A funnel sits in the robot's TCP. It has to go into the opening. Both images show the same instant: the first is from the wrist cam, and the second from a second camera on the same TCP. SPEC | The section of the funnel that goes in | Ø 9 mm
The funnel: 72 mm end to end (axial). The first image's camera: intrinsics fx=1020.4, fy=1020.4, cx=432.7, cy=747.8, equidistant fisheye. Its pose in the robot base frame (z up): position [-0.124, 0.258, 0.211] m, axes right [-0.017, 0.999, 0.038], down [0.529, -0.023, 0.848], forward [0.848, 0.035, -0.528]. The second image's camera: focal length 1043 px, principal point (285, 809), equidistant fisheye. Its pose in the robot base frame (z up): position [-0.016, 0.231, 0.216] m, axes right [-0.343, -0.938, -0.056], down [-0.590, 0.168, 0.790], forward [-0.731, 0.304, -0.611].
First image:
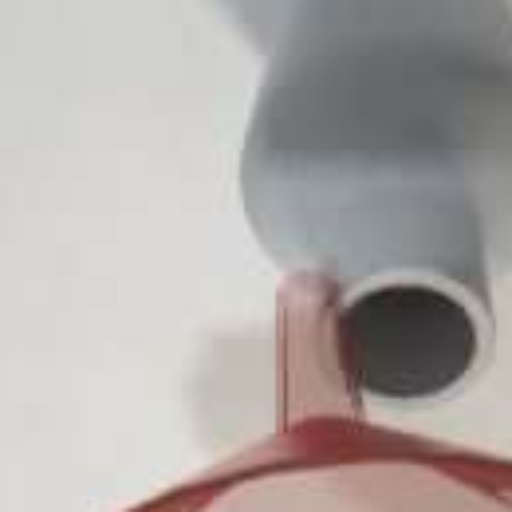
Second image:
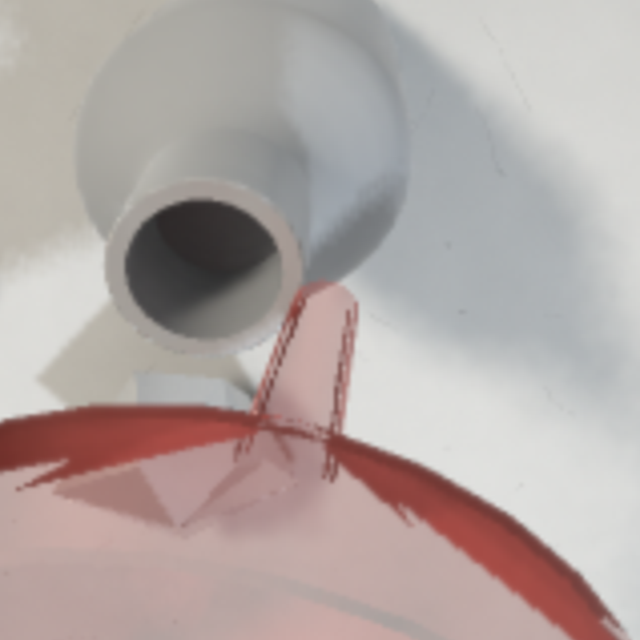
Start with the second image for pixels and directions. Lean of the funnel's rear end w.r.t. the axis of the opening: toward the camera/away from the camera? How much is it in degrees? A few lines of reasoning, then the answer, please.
If it were straight, the funnel would be seen about 25° from end-on
It's seen about 29° from end-on
Its rear end leans 29 - 25 = 4° away from the camera, so its tip points toward the camera
So: 4 degrees away

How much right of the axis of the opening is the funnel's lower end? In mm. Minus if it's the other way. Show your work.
Tip at (325, 309), opening at (203, 271)
Gap along the axis ≈ 1.3 mm
Pushed straight in, it lands at (325, 304)
Its miss has a component of 126.2 px right
Scale that way ≈ 9.39 px/mm
Offset = 126.2 / 9.39 = 13.4 mm
So: 13.4

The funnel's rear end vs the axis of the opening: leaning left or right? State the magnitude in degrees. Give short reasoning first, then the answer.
Tip at (325, 309)
30 mm back along its center line: (283, 473)
If it were straight, that would be at (315, 458)
The difference has a component of 27.3 px left
At about 11.88 px/mm, that's 27.3 / 11.88 = 2.3 mm
Its rear end leans asin(2.3 / 30) = 4° that way, so its tip points right
So: 4 degrees left
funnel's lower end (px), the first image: (307, 296)
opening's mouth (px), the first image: (405, 344)
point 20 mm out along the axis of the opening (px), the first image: (408, 454)
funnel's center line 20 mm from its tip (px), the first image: (318, 400)
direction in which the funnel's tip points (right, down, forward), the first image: [-0.14, -0.83, 0.54]
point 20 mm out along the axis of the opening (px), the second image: (176, 354)
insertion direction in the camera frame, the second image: [0.06, -0.79, 0.61]
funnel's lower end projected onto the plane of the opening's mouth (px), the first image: (308, 290)

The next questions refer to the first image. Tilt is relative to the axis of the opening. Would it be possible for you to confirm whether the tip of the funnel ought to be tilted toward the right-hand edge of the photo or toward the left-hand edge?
It ought to be tilted toward the right-hand edge.

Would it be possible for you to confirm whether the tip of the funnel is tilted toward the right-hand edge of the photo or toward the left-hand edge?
It is tilted toward the left-hand edge.
